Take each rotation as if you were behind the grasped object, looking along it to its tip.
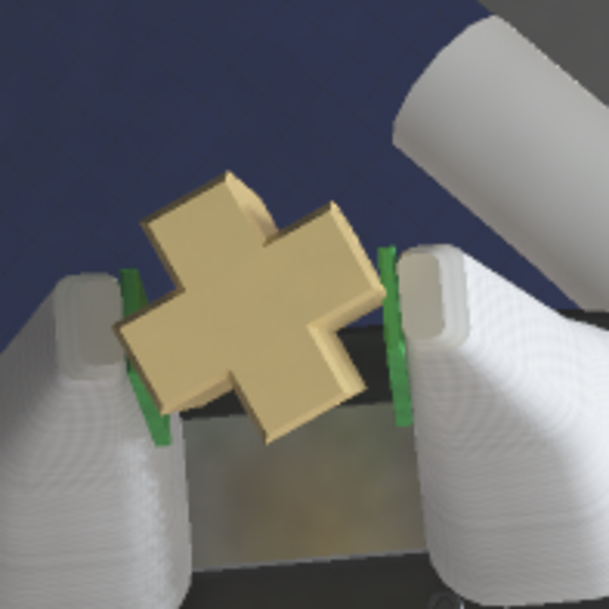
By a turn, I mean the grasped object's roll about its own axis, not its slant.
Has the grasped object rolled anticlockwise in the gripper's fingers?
No
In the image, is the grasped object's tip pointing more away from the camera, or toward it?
Toward
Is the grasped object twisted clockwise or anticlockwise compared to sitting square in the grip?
Clockwise
